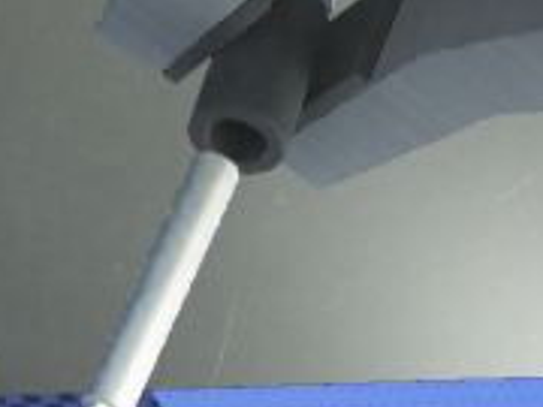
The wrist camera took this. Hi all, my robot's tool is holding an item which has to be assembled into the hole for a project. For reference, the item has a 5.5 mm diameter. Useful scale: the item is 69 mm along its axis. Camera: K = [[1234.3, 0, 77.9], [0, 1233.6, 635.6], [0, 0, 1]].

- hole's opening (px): (236, 142)
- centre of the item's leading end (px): (217, 164)
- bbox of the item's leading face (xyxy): [198, 150, 236, 177]
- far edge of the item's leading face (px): (214, 174)
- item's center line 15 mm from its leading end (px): (163, 281)
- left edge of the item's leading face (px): (198, 156)
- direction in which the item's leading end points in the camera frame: [0.40, -0.90, 0.16]
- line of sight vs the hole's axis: 53.3 degrees
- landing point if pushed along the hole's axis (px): (233, 117)
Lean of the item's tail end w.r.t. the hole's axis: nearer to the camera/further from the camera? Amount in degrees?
further, 4.8 degrees
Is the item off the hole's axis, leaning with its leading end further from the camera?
no
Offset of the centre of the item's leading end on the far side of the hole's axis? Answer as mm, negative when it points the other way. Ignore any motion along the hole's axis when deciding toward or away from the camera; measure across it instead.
-3.9
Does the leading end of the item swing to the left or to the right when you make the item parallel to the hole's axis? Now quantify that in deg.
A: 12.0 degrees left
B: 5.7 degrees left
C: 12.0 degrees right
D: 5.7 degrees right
B
